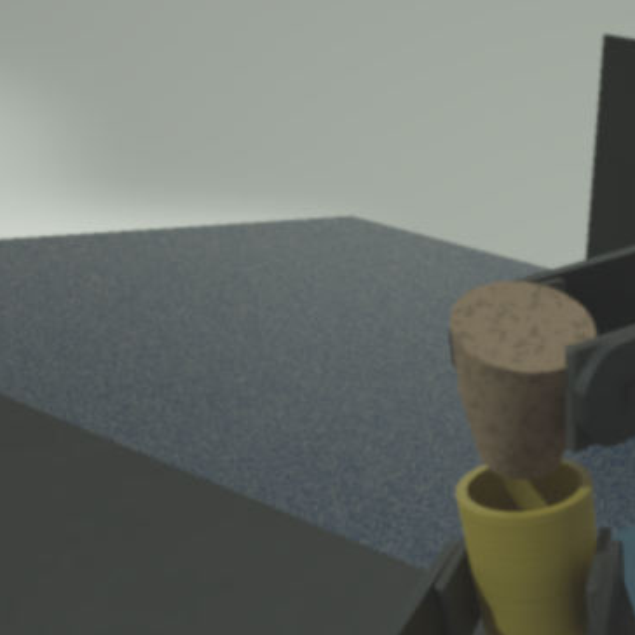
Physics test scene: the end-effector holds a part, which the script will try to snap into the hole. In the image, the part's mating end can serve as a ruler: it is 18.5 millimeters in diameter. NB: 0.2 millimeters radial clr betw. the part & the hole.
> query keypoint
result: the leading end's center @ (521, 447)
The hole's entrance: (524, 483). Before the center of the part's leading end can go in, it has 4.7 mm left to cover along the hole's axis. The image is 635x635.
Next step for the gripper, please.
Swing the part's rear end 7° left and 22° away from the camera, pivoting on its leading end. Shift the part 3.7 mm toward the camera. Then guide it straight in.
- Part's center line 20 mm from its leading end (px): (523, 347)
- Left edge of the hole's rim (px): (466, 490)
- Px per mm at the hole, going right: 6.1
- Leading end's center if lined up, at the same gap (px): (521, 457)
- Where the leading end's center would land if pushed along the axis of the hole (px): (524, 473)
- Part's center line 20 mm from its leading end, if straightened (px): (503, 323)
